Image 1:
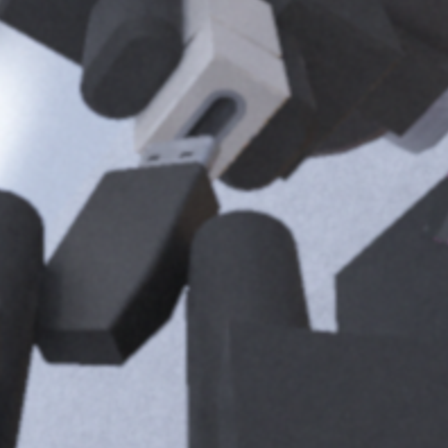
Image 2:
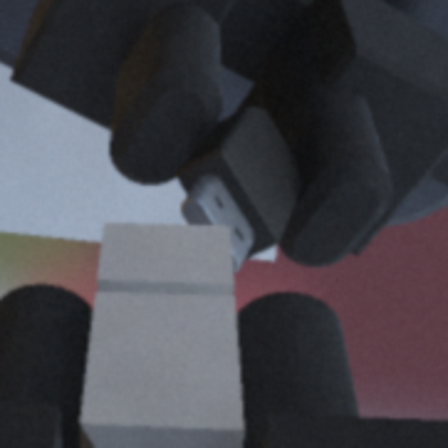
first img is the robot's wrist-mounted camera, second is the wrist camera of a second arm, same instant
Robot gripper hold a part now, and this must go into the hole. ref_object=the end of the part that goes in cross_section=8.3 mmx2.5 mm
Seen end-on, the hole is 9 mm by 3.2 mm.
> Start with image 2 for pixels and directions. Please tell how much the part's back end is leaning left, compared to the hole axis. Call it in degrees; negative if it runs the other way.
-14
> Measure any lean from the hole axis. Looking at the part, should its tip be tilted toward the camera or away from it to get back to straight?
away
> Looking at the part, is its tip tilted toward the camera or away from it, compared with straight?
toward
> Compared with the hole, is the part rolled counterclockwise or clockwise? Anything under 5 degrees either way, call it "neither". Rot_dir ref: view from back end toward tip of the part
clockwise
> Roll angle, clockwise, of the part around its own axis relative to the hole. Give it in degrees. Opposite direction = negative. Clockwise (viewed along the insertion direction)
36
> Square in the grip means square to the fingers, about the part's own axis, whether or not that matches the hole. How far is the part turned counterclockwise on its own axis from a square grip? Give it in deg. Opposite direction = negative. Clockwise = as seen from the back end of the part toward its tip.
25
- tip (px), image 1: (184, 148)
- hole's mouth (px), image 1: (209, 126)
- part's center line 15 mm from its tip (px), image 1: (134, 239)
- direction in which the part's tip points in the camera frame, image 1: [0.41, -0.49, 0.77]
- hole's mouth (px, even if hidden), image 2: (164, 298)
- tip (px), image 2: (209, 237)
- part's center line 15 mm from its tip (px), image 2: (242, 181)
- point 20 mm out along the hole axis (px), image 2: (167, 175)
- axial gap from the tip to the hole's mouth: 8 mm
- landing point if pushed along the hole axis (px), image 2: (212, 294)
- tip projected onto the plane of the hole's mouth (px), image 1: (182, 105)
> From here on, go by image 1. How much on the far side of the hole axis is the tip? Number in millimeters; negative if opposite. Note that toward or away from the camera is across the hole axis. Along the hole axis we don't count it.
-3
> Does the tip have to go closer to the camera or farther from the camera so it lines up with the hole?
farther
